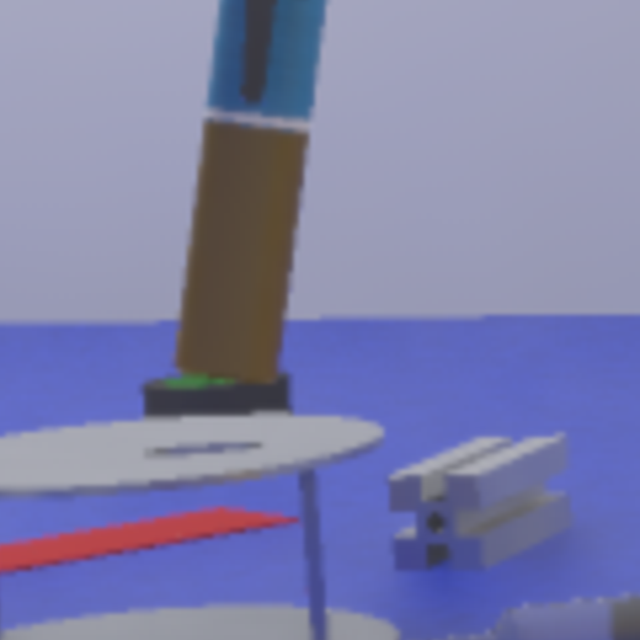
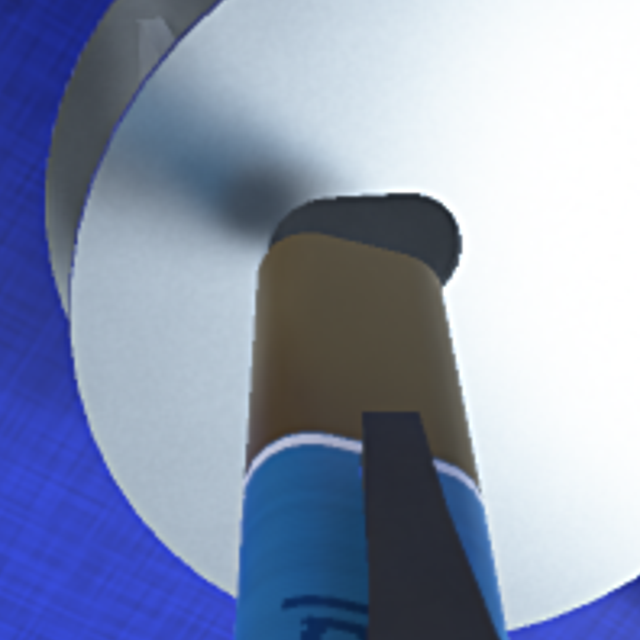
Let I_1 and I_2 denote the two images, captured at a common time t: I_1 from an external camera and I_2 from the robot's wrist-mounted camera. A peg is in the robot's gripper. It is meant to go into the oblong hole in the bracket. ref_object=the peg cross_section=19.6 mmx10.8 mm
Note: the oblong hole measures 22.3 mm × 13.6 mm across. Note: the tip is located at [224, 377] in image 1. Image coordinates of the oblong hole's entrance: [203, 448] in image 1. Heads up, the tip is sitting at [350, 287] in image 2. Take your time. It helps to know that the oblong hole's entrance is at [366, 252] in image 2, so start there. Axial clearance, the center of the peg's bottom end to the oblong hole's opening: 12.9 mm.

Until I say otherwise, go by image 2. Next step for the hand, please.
Tilt the peg's tail end 12 degrees to the right, pivoting on its tip. Roll it 15 degrees anticlockwise, as seen from its tail end. Shift the peg 4.9 mm to the right and 1.0 mm toward the bottom of the picture. Then push it straight in.
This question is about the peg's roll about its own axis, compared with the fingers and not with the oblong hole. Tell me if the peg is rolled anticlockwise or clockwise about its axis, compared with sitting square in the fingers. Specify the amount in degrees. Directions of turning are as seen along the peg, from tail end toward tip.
Clockwise, 15 degrees
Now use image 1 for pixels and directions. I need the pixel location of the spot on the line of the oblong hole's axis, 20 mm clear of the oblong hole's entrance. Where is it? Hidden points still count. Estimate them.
[195, 340]
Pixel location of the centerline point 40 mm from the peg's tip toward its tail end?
[252, 159]
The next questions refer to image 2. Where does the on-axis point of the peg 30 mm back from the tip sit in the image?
[358, 414]
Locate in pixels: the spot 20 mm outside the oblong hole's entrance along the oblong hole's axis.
[413, 319]
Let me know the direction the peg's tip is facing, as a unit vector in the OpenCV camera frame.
[0.03, -0.54, 0.84]
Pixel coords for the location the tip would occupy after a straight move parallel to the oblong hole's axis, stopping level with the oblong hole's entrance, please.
[323, 246]
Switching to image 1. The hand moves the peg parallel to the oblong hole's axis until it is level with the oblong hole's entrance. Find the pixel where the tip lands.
[230, 447]
